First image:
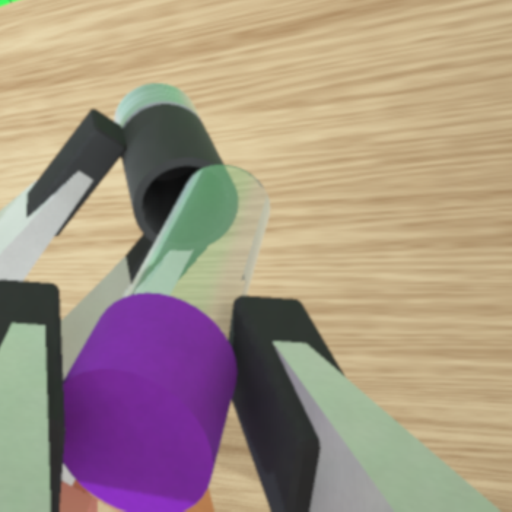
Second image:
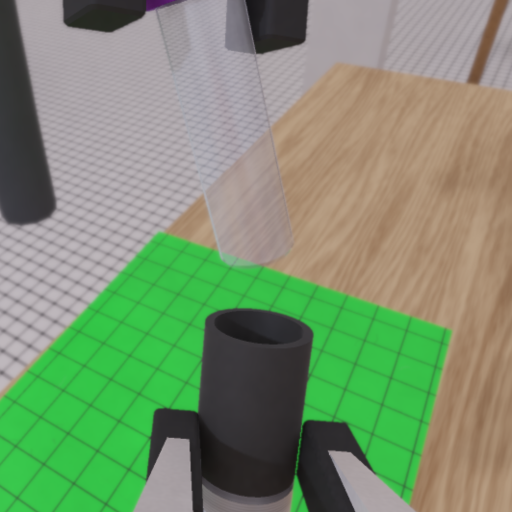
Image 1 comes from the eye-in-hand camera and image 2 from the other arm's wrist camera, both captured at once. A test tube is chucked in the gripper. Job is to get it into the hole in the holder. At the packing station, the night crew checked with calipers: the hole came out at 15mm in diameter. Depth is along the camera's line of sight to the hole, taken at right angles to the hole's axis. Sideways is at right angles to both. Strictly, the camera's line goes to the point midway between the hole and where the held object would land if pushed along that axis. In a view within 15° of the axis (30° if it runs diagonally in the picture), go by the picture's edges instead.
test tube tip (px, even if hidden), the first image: (227, 201)
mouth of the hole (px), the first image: (185, 205)
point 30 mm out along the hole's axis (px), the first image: (222, 308)
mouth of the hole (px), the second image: (258, 326)
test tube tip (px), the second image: (257, 252)
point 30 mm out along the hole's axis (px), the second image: (277, 144)
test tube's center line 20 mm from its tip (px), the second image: (232, 145)
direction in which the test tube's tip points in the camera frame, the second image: [0.28, 0.88, 0.37]
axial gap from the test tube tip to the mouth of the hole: 10.9 mm
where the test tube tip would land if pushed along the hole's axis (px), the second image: (251, 310)
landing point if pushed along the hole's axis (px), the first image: (212, 171)

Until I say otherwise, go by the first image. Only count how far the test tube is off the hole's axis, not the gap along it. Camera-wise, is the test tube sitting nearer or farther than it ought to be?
nearer

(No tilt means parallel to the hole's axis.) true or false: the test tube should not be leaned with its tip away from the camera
true

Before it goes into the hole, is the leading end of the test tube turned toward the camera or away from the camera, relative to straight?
away

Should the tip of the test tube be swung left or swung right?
It should be swung left.

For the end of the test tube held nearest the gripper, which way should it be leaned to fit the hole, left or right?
right

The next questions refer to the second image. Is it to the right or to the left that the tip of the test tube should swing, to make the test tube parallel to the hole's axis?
left

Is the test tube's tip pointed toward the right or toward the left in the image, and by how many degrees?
Toward the right, 16.7°

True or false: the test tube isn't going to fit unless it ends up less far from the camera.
True
